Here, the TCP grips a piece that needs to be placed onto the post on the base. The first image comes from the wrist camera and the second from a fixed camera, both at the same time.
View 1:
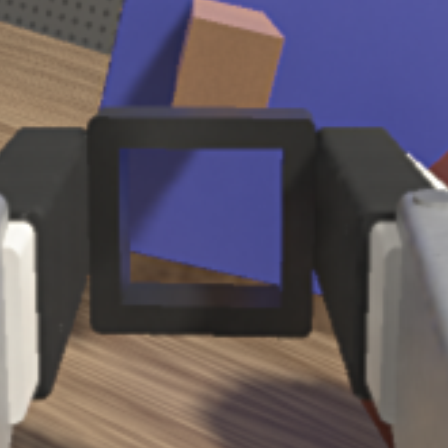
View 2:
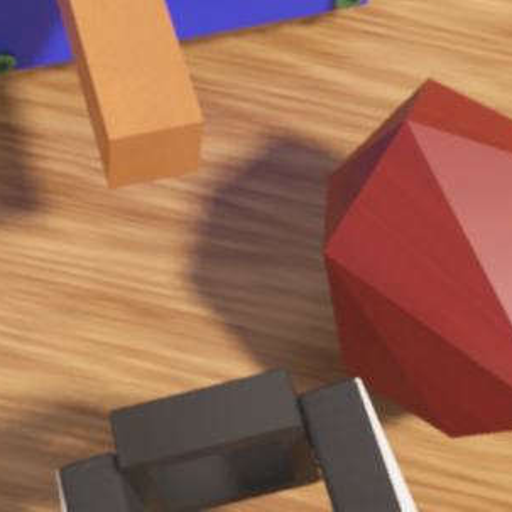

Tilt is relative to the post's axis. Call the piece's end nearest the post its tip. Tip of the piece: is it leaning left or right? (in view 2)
Right.

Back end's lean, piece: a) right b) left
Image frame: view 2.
b

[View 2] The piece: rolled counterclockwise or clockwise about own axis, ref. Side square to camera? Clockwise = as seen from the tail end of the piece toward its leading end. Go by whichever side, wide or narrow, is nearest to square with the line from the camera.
Counterclockwise

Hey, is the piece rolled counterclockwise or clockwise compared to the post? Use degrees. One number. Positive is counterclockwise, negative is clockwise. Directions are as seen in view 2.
14

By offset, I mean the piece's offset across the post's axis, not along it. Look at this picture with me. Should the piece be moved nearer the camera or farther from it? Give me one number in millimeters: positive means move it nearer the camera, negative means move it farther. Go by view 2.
+13 mm

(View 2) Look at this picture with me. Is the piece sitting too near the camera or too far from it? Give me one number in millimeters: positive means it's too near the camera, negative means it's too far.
-13 mm

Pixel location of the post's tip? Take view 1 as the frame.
(228, 72)

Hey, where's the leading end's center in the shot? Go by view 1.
(204, 210)

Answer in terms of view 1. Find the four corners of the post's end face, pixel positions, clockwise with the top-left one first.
(193, 16), (284, 38), (261, 127), (172, 106)

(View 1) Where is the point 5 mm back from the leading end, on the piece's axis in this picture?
(202, 220)

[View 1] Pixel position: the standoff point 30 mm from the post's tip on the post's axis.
(234, 100)

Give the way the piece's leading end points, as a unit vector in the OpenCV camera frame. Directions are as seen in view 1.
[0.06, -0.17, 0.98]

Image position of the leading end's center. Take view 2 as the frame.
(211, 419)

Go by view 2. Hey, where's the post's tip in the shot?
(155, 156)

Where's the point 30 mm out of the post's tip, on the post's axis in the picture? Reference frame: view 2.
(205, 321)

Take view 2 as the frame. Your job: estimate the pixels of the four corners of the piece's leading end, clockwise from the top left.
(106, 410), (287, 365), (309, 428), (144, 467)

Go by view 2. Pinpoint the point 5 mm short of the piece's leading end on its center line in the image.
(218, 450)

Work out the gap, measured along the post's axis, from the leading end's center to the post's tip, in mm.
40

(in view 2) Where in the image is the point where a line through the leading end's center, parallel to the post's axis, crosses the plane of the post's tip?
(147, 199)

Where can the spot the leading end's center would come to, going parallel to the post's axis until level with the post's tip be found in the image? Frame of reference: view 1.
(203, 148)
